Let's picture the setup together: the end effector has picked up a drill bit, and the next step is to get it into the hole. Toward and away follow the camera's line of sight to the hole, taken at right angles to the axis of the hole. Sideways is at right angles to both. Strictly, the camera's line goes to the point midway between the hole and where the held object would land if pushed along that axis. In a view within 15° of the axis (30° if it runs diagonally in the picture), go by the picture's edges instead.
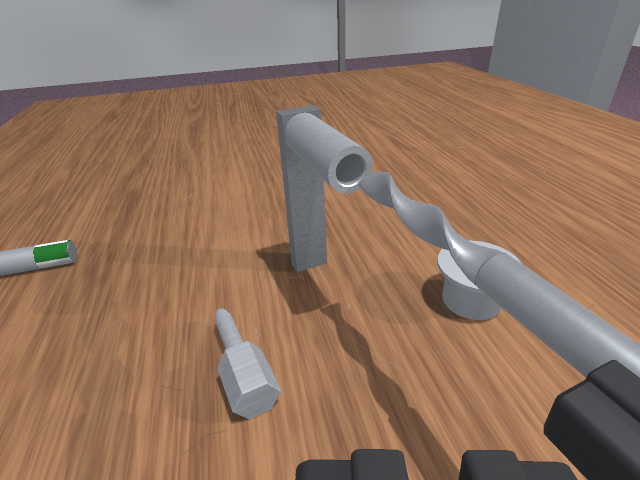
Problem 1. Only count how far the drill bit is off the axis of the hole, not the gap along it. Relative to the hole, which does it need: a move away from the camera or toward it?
toward
